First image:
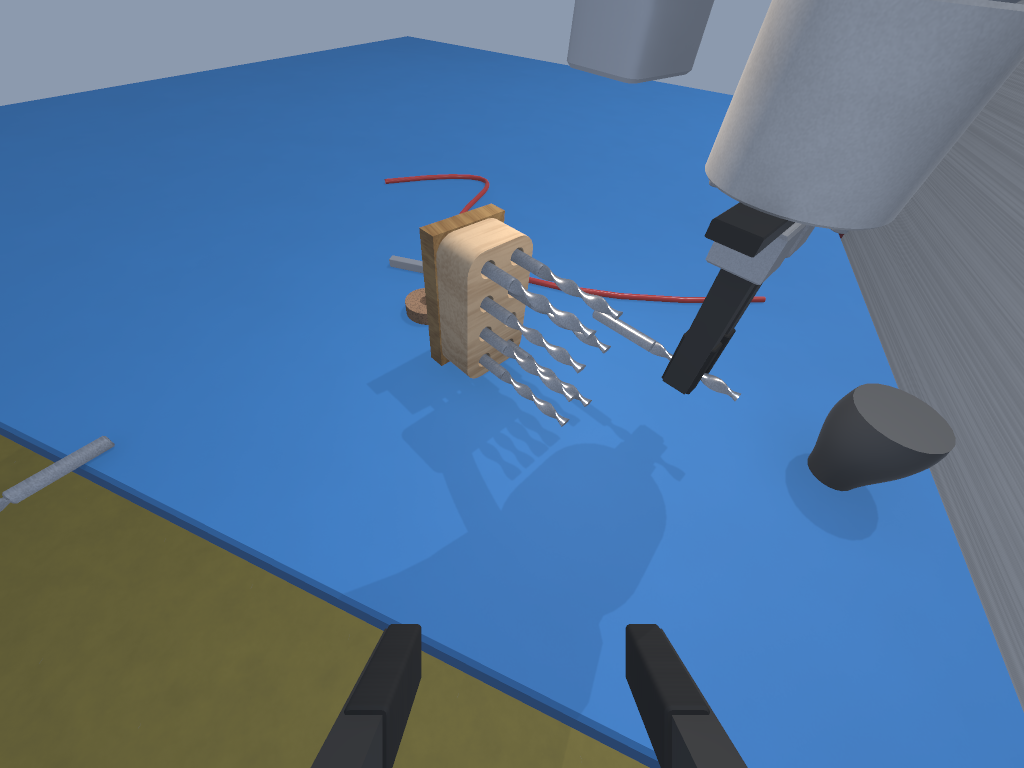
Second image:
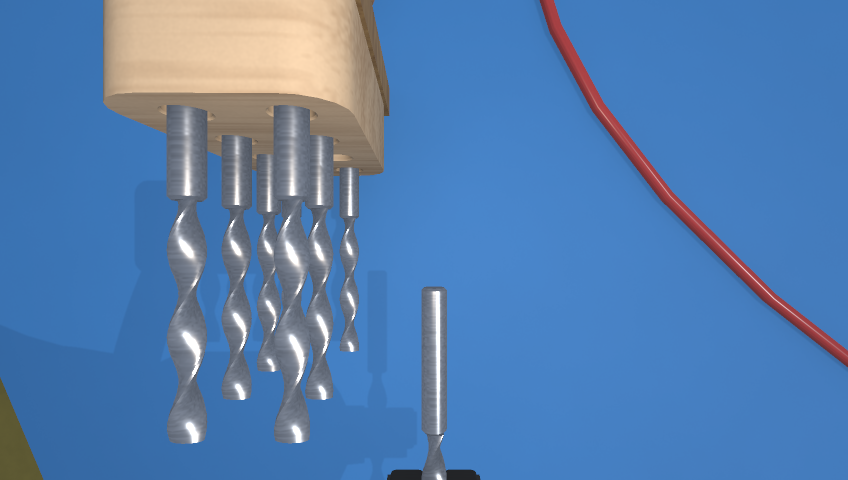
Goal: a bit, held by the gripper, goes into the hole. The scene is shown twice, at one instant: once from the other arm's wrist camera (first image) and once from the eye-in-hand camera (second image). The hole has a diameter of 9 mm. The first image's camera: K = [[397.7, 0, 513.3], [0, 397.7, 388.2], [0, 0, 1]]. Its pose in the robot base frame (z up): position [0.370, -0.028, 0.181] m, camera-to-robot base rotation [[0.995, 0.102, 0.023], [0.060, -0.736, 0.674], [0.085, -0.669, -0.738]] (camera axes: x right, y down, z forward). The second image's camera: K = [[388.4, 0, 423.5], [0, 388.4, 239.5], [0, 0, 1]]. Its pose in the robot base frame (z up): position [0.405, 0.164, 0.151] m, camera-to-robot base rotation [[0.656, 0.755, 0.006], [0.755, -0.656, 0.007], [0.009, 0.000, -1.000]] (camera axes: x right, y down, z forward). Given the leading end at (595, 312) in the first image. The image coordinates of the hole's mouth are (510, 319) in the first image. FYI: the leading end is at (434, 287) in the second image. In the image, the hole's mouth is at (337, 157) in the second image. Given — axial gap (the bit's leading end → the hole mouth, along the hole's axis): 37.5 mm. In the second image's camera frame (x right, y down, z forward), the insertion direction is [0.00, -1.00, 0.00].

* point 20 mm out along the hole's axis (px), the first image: (535, 336)
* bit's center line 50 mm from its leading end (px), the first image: (673, 358)
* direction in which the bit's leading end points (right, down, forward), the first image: [-0.71, -0.56, 0.43]
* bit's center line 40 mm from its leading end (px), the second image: (434, 437)
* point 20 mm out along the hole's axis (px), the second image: (337, 224)
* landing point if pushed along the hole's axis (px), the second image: (434, 147)
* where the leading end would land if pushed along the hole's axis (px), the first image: (546, 282)
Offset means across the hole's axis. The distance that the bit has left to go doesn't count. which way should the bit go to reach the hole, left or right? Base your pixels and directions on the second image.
left
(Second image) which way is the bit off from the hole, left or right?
right
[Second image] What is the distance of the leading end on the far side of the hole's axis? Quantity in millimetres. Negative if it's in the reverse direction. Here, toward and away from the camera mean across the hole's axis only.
-16.4
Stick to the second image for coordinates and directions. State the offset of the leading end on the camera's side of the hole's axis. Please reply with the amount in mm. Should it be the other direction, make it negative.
16.4
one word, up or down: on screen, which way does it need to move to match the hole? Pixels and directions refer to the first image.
down
